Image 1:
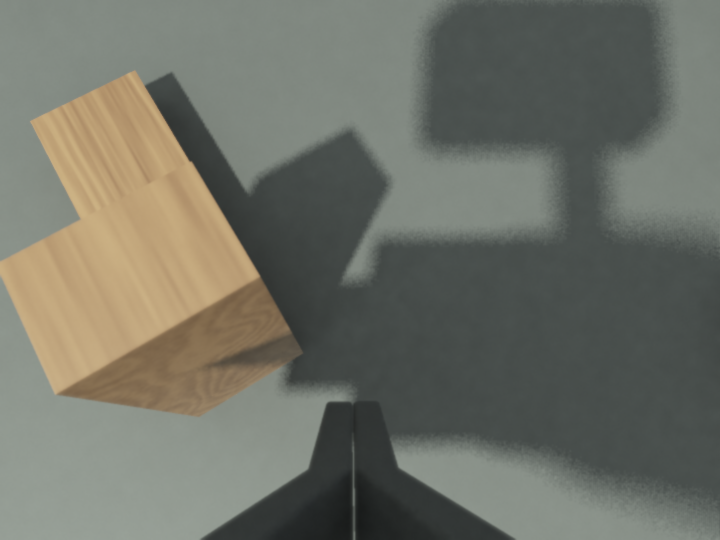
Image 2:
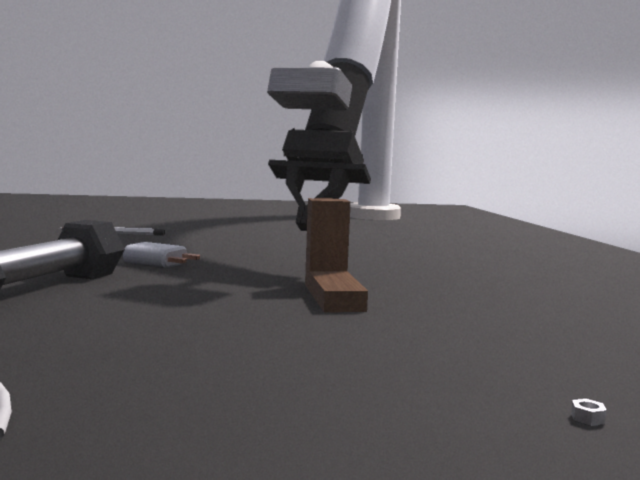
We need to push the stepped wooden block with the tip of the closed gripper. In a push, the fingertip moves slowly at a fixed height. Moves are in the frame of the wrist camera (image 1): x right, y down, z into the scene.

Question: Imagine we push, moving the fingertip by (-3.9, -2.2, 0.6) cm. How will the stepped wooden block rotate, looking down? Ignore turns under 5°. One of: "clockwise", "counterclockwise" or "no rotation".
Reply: clockwise
